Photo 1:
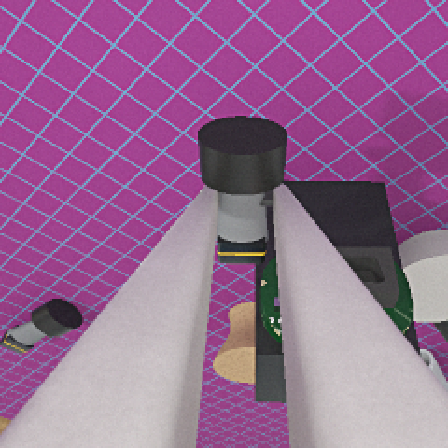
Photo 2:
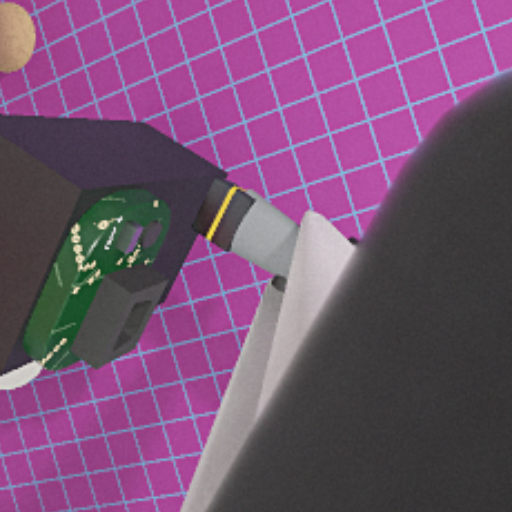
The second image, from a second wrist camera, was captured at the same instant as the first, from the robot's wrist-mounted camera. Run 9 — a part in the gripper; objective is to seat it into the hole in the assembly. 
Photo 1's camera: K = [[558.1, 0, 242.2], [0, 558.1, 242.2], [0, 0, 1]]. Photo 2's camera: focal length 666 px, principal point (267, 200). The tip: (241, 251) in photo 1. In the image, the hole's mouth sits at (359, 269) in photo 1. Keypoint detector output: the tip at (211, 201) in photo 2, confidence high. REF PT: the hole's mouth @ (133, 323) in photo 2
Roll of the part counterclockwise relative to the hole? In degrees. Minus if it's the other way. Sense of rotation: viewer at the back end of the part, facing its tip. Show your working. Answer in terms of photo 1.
Across its tip, its midline runs from (220, 251) to (263, 252)
Matched to the hole, that would run from (220, 251) to (263, 252)
So it's rolled about 0°
So: 0
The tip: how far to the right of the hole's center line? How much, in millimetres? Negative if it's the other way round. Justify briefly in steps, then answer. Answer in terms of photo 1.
Tip at (241, 251), hole at (359, 269)
Gap along the axis ≈ 2.4 mm
Pushed straight in, it lands at (241, 257)
Its miss has a component of 118.3 px left
Scale that way ≈ 3.56 px/mm
Offset = 118.3 / 3.56 = 33.2 mm
So: -33.2
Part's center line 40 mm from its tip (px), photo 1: (242, 145)
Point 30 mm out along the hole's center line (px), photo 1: (380, 193)
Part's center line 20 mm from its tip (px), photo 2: (286, 250)
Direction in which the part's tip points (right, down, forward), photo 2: [-0.81, -0.51, 0.30]
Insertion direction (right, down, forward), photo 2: [-0.82, -0.50, 0.27]
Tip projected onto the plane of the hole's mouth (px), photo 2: (202, 196)
